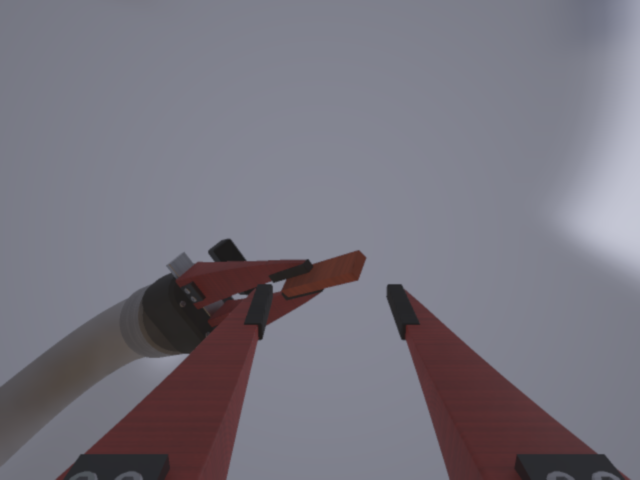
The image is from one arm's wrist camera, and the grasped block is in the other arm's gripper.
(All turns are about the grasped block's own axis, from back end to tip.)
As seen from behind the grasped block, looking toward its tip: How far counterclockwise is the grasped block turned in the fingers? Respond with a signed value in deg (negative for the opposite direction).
-15
